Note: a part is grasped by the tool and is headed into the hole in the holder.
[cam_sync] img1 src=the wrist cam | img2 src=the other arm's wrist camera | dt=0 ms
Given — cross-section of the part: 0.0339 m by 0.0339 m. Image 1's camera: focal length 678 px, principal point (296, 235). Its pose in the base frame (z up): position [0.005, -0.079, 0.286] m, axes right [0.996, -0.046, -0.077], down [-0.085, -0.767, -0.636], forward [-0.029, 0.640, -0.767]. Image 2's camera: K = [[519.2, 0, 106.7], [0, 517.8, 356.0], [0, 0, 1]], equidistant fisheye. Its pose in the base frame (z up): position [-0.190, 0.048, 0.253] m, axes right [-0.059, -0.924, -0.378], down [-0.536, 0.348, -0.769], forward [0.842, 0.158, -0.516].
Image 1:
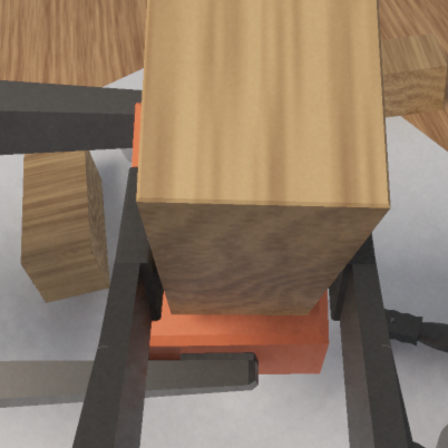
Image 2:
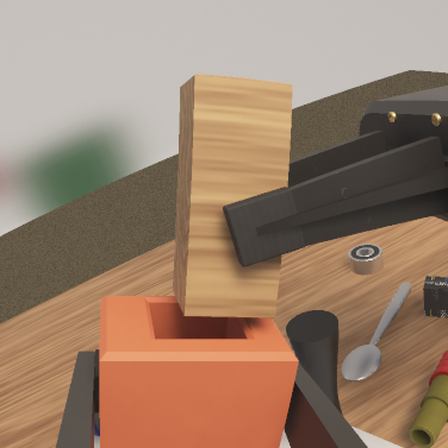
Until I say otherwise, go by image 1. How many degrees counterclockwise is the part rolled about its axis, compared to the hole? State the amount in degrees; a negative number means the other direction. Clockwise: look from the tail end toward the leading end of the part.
0
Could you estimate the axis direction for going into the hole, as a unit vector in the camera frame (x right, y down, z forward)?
[0.00, 0.30, 0.95]
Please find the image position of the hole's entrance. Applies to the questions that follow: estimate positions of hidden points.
(240, 221)
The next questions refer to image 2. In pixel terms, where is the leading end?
(220, 304)
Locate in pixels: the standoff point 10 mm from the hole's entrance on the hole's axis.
(198, 293)
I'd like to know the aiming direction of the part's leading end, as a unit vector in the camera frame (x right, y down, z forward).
[-0.01, 0.92, 0.38]
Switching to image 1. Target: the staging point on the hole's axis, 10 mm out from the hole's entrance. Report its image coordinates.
(237, 209)
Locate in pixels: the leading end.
(240, 250)
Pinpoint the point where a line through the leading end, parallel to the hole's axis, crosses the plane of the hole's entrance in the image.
(241, 255)
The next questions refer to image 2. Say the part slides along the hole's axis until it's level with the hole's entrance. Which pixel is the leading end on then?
(219, 316)
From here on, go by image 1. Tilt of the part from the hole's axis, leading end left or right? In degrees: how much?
left, 7°
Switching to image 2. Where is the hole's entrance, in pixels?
(196, 316)
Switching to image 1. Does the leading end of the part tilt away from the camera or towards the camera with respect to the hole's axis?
away
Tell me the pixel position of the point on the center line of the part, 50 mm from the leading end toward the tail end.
(251, 179)
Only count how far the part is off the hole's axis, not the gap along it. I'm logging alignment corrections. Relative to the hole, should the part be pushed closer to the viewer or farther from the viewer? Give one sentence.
It should be pushed farther from the viewer.
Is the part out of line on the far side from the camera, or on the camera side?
On the camera side, 9 mm.
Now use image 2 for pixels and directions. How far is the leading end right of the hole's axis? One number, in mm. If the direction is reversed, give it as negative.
+9
